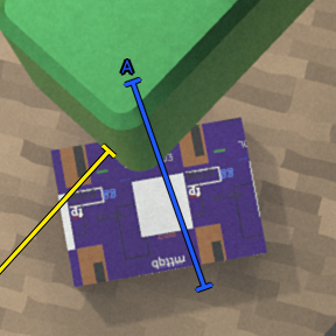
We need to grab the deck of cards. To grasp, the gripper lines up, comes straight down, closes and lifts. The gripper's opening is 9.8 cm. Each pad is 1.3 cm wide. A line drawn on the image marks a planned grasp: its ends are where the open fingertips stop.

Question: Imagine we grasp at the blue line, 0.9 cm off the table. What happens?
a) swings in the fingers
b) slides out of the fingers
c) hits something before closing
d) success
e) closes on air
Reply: d
